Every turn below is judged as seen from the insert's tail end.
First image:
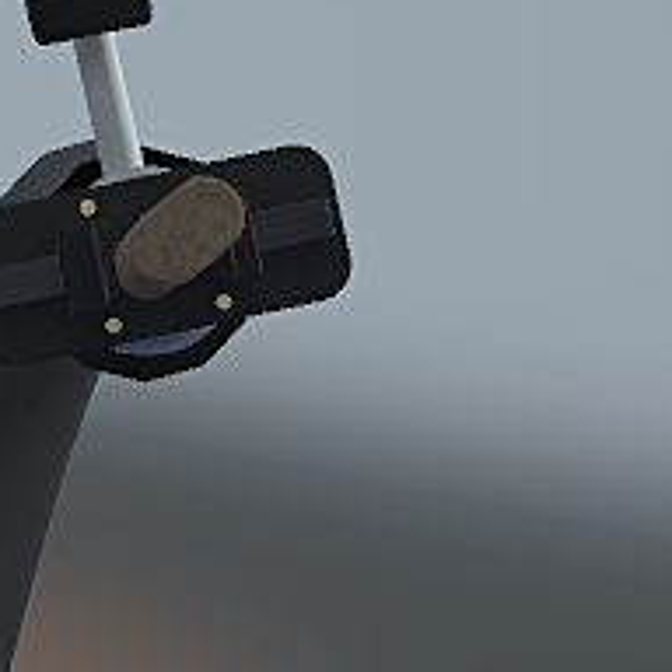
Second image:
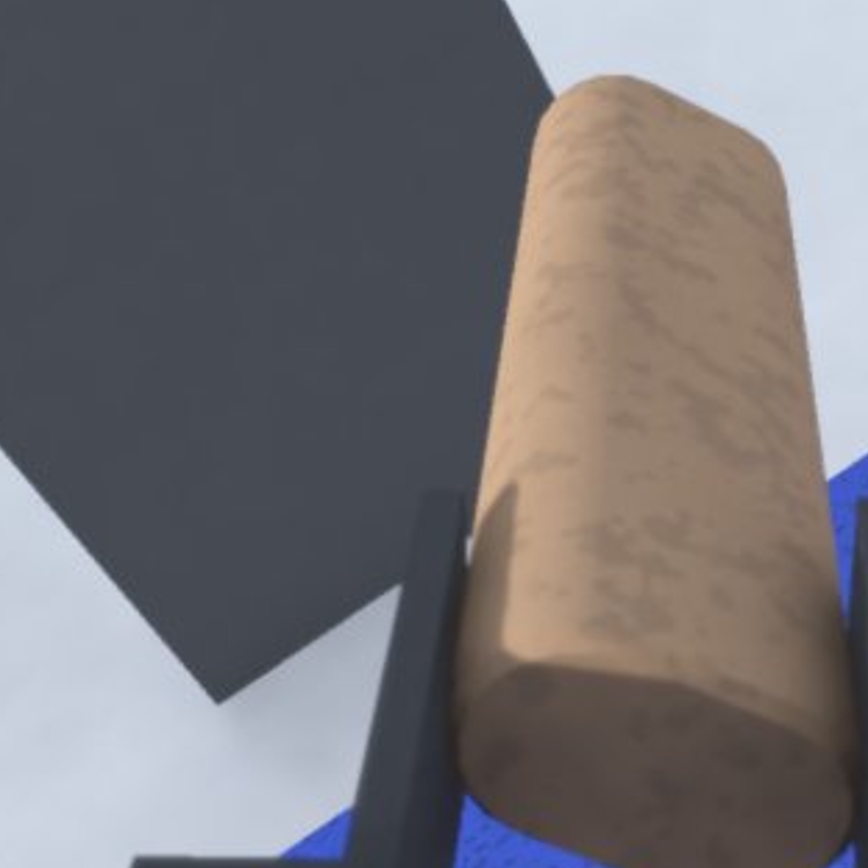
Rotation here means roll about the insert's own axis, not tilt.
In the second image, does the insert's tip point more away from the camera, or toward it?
Away

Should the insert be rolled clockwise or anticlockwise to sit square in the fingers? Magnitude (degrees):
Anticlockwise, 26 degrees

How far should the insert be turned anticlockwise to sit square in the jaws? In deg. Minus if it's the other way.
26
